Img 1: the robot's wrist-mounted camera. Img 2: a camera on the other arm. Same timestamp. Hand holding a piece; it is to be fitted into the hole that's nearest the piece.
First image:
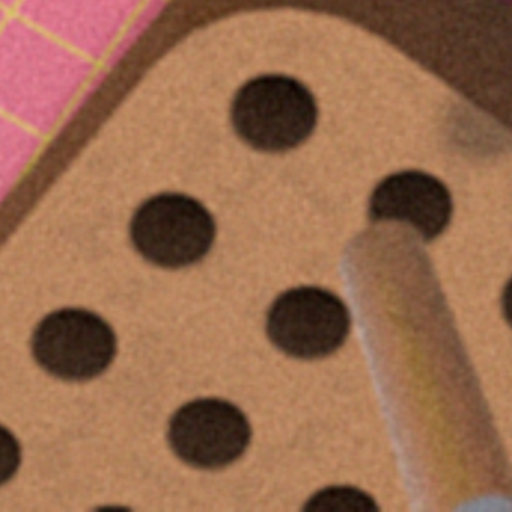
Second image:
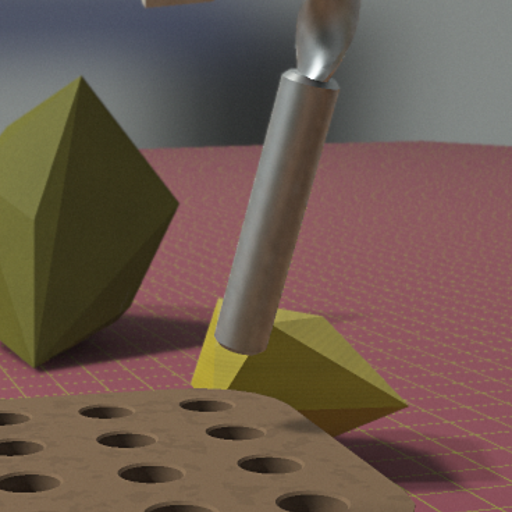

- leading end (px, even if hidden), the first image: [381, 254]
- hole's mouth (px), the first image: [411, 208]
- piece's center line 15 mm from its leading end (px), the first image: [424, 378]
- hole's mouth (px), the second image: [236, 431]
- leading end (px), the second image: [239, 346]
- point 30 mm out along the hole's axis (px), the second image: [238, 169]
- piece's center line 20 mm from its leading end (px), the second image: [283, 180]
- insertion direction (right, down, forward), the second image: [0.02, 0.97, 0.25]
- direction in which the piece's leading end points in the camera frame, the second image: [-0.20, 0.89, 0.42]
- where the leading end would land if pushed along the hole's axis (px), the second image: [238, 425]
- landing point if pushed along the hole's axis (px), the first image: [395, 183]
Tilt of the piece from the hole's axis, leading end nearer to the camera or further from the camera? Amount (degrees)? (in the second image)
10° further
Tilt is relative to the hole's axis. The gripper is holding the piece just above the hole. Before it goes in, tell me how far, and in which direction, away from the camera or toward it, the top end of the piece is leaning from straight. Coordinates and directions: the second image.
10 degrees, toward the camera
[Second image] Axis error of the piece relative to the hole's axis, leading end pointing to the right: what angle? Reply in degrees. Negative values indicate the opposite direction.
-14
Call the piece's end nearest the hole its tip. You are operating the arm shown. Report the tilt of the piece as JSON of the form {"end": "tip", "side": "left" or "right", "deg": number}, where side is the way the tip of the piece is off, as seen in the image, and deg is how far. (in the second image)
{"end": "tip", "side": "left", "deg": 14}
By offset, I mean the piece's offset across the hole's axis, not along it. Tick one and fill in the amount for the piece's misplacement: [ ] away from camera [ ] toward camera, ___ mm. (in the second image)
Away from camera, 2 mm
